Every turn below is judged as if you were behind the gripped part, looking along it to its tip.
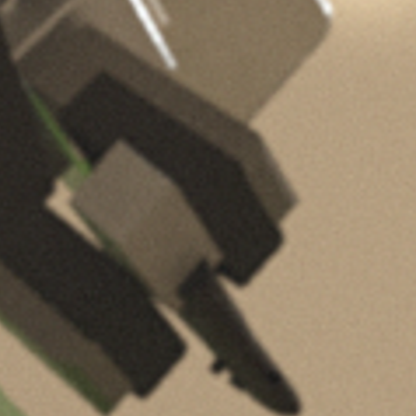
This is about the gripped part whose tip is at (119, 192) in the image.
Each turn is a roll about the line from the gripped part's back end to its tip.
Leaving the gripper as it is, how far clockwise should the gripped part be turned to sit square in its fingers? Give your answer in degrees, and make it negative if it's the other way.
-1
